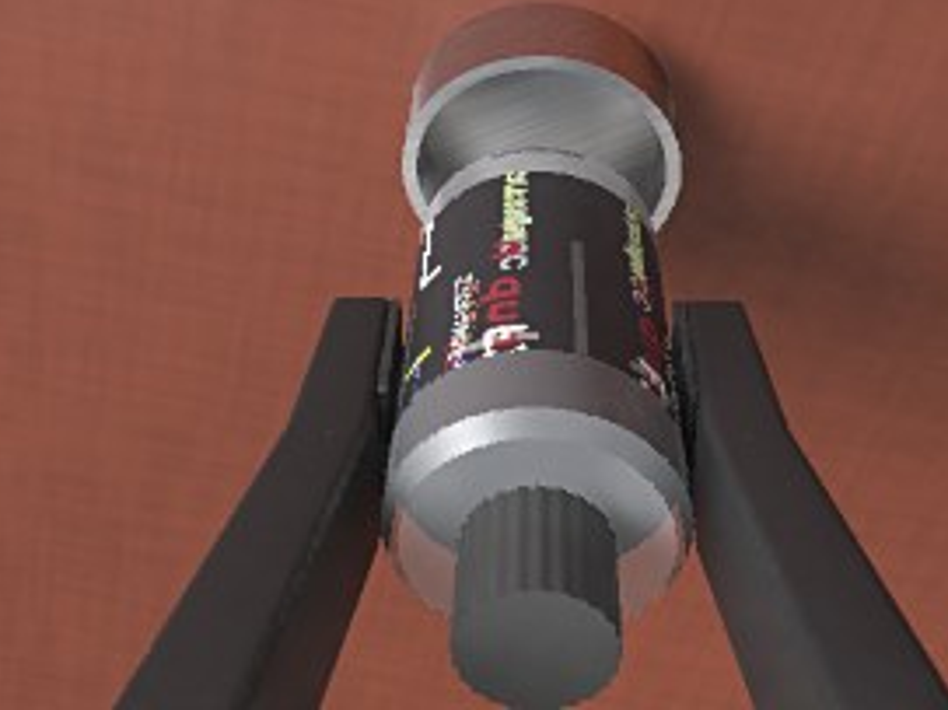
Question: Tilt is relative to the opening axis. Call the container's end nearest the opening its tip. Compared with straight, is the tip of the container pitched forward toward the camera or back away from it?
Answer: The tip is pitched back away from the camera.

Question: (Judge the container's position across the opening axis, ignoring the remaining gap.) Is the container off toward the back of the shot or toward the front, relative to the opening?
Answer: Toward the back

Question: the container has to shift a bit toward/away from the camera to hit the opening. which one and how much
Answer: toward, 5 mm

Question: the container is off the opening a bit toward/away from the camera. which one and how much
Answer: away, 5 mm
